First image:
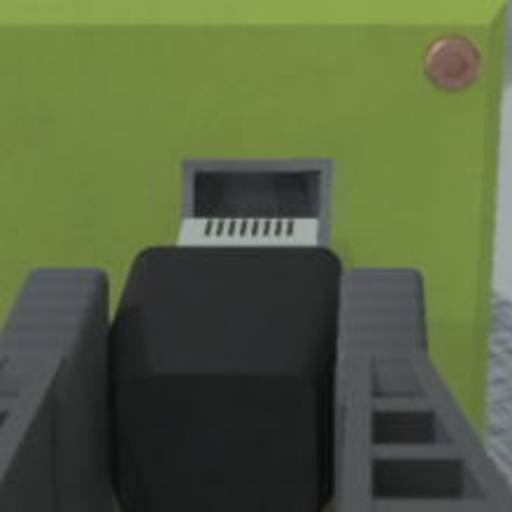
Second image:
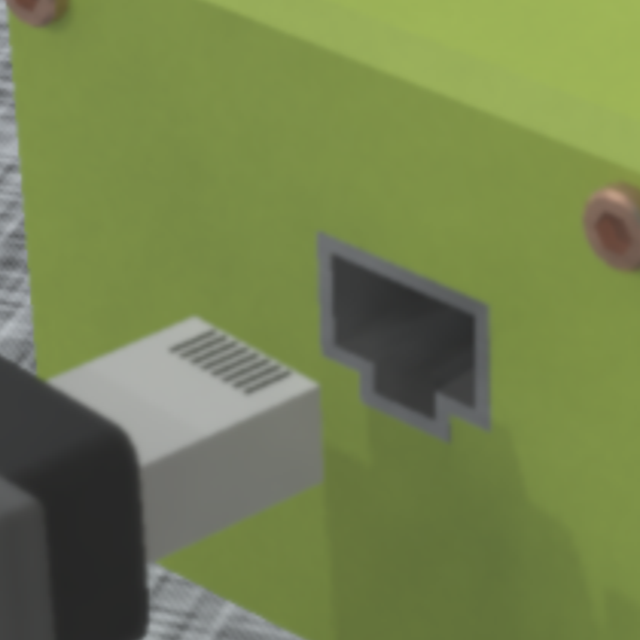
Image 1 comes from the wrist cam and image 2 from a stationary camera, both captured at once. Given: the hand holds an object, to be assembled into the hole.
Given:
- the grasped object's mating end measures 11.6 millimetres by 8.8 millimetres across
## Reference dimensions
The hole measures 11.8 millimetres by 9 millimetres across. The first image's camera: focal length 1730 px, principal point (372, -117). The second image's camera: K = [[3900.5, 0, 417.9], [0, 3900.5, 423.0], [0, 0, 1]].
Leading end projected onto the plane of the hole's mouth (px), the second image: (390, 319)
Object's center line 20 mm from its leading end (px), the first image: (233, 358)
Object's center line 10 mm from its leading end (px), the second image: (130, 456)
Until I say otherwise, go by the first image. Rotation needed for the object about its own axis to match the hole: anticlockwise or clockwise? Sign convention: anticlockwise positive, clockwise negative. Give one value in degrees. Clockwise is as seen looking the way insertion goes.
-2
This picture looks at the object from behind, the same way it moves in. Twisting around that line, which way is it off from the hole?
Counterclockwise.
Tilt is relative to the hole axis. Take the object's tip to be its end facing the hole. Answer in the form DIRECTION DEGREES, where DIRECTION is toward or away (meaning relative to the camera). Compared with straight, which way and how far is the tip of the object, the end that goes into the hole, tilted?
away 2
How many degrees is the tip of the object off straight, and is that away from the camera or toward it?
2°, away from the camera
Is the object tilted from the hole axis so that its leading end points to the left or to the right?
Right
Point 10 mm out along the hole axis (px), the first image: (262, 249)
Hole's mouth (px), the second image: (403, 330)
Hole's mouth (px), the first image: (256, 205)
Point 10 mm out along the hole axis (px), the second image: (293, 396)
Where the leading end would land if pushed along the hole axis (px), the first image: (245, 201)
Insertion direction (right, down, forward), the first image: [-0.12, -0.21, 0.97]
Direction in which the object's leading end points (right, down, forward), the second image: [0.74, -0.35, 0.57]
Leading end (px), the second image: (261, 396)
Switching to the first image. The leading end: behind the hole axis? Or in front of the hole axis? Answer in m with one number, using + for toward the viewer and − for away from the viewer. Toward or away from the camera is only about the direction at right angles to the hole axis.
0.0005
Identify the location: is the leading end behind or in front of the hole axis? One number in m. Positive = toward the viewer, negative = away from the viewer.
0.0005
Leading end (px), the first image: (251, 253)
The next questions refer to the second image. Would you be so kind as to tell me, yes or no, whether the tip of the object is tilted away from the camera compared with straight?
No
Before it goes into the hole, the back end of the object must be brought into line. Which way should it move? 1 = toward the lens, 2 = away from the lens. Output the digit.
1
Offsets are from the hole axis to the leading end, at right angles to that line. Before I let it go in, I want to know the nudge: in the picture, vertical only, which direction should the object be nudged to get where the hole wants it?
Down
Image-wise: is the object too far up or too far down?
Too far up
